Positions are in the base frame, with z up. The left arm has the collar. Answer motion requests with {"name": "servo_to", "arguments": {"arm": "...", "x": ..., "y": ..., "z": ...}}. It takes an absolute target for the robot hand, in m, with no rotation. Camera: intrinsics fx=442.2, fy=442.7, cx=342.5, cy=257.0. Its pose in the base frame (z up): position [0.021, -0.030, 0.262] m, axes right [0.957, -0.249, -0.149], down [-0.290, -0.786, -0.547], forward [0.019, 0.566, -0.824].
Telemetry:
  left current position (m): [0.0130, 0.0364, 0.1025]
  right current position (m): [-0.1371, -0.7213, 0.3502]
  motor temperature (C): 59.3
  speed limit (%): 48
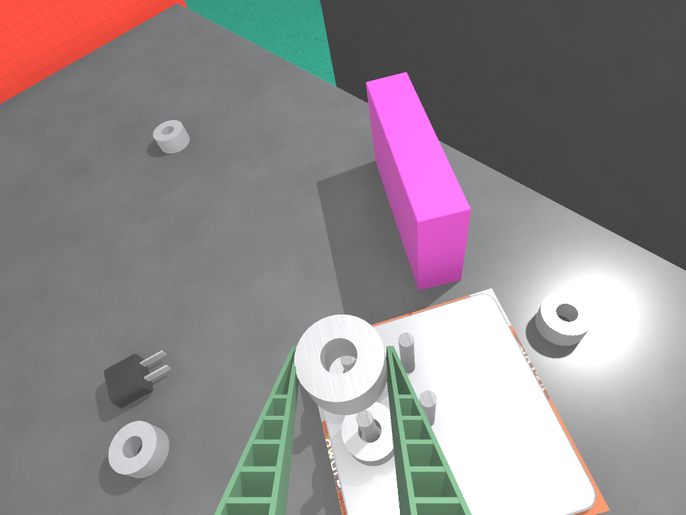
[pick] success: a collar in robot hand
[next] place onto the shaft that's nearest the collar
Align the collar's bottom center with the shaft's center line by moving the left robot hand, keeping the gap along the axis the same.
{"name": "servo_to", "arguments": {"arm": "left", "x": 0.0124, "y": 0.0361, "z": 0.1025}}
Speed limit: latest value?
48%
